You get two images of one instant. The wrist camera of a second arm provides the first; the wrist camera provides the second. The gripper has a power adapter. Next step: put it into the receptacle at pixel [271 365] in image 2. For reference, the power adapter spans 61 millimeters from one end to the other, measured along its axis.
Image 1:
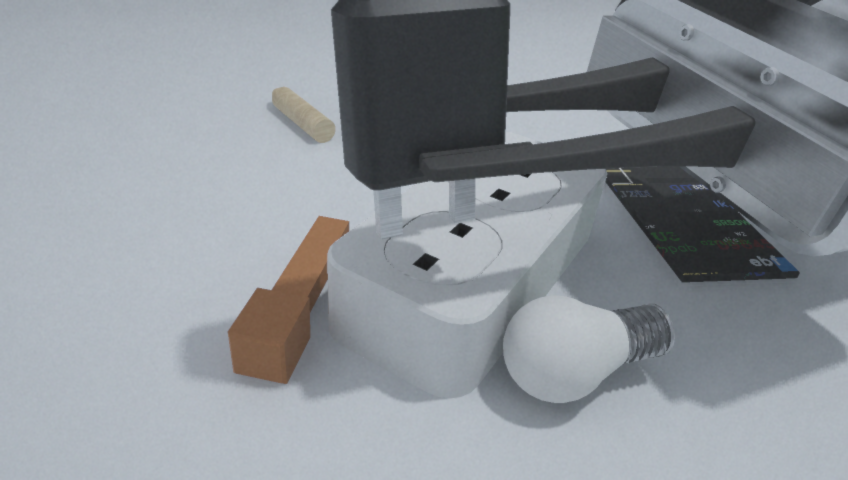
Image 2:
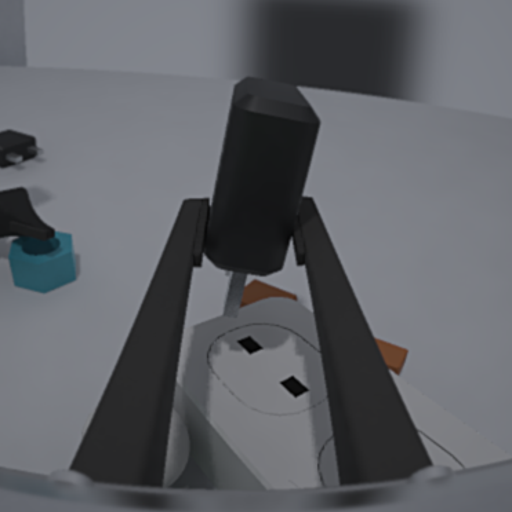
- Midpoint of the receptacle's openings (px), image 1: (444, 245)
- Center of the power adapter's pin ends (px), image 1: (426, 227)
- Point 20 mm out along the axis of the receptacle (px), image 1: (451, 191)
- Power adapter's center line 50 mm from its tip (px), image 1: (422, 41)
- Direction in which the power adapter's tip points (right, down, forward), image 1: [0.02, 0.89, 0.46]
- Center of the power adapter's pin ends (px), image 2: (230, 290)
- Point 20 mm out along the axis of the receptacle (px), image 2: (276, 313)
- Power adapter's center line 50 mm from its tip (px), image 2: (266, 130)
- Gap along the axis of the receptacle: 18 mm
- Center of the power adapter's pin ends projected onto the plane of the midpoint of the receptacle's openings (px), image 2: (229, 335)
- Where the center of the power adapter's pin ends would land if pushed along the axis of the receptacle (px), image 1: (421, 277)

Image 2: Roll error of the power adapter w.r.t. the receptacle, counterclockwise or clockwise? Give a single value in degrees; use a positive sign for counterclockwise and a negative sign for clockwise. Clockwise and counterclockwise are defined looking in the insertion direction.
-35

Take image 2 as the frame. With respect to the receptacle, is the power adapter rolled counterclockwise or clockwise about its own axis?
Clockwise

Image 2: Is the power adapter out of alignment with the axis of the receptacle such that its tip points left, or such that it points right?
Left

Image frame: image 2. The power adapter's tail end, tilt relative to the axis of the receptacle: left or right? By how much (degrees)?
Right, 9 degrees

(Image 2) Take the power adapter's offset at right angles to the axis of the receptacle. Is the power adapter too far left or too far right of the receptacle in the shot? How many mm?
Left, 13 mm

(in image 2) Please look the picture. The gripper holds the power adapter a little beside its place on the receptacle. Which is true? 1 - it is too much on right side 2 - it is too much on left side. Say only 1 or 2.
2

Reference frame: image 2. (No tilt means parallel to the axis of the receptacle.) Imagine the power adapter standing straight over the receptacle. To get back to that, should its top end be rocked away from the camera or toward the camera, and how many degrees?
Toward the camera, 3 degrees.

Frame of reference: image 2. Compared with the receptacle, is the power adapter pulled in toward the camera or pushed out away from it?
Pushed out
